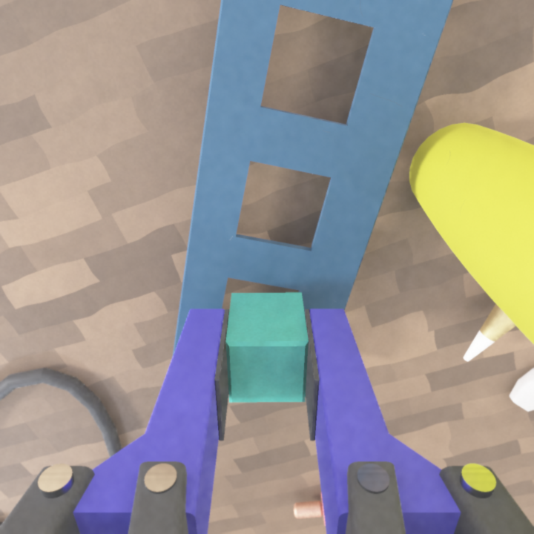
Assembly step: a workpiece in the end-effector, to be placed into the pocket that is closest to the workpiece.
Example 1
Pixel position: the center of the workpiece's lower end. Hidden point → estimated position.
(266, 319)
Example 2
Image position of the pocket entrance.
(257, 313)
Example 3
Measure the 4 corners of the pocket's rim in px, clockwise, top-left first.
(227, 277), (300, 290), (284, 347), (216, 336)
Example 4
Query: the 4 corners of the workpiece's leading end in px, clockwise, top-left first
(234, 293), (298, 293), (296, 344), (236, 344)
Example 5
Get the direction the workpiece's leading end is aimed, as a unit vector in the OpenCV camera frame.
[-0.01, -0.48, 0.88]
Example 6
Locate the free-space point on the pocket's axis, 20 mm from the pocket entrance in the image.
(255, 362)
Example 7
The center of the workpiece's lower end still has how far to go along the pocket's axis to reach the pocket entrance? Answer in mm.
3.0 mm
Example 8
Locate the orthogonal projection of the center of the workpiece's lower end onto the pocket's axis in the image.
(256, 320)
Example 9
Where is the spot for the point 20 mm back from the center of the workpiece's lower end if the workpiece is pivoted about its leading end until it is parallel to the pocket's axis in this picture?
(266, 370)
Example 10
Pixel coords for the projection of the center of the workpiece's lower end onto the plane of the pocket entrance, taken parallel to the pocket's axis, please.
(266, 313)
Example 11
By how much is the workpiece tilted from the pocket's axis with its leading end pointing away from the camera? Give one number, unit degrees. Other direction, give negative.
0.4
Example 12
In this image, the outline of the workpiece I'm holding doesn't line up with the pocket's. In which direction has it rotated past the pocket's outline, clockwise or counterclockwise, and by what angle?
Counterclockwise, 11.7°.
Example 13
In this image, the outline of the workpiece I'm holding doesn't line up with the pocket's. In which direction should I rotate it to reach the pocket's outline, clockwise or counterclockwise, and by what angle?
Clockwise, 11.7°.
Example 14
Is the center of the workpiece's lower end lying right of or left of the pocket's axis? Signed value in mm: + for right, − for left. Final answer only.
2.6
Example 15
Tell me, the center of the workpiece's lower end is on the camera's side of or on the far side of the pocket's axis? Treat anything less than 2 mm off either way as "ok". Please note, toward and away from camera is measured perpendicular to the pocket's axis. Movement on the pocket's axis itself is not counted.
ok
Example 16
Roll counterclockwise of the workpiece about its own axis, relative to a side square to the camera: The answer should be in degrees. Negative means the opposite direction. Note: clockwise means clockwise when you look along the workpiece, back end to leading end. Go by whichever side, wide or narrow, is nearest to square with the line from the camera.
-0.5
